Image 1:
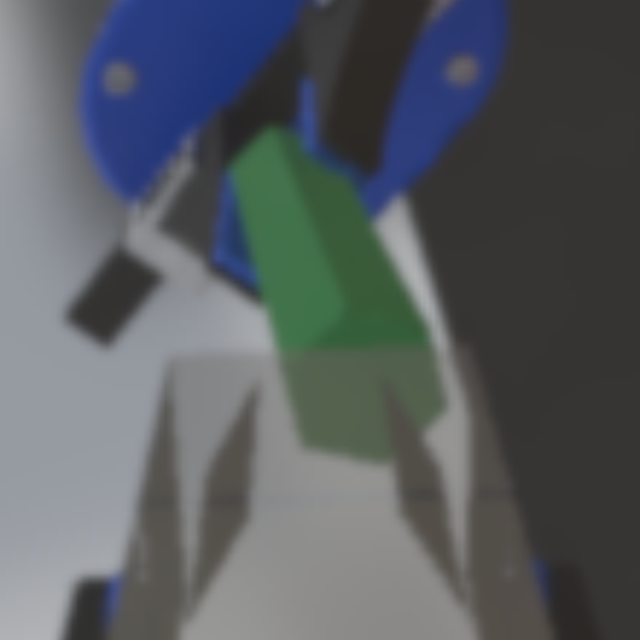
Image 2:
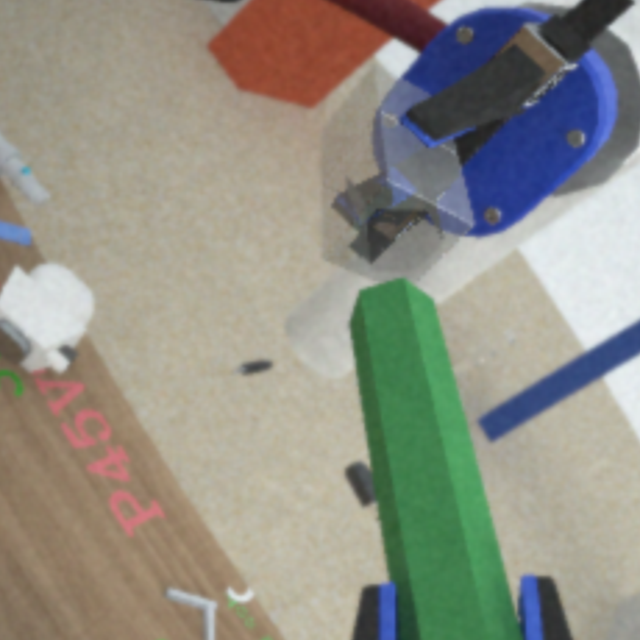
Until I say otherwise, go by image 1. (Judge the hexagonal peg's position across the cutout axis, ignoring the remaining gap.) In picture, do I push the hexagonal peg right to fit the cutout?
No

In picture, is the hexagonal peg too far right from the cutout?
Yes

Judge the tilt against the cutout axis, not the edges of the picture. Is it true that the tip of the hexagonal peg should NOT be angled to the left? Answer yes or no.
no

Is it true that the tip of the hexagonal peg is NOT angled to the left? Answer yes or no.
yes

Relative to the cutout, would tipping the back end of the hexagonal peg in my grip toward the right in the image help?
Yes
